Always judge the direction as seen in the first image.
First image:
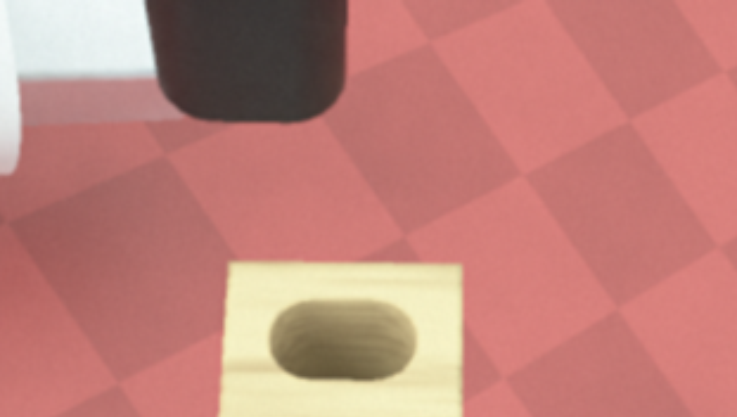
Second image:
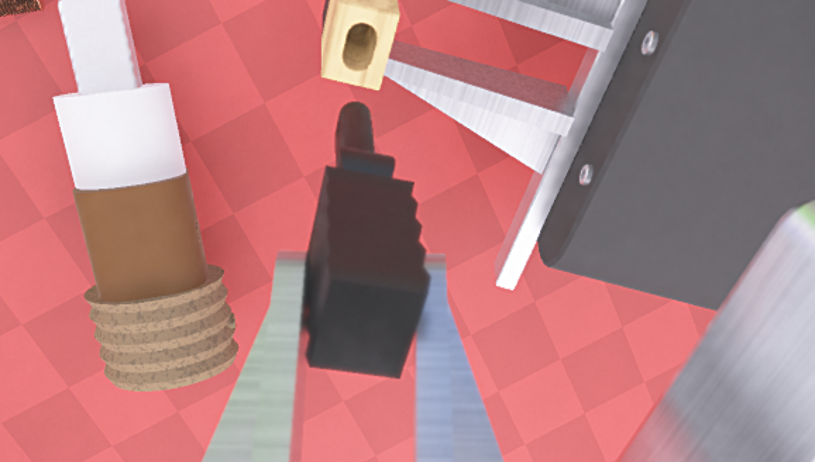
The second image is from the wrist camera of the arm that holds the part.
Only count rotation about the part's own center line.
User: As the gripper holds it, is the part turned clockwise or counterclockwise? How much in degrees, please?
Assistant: 13 degrees clockwise
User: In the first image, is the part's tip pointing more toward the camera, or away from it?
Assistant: away
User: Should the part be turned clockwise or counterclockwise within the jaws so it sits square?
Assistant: counterclockwise
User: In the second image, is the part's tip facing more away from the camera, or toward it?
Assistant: away
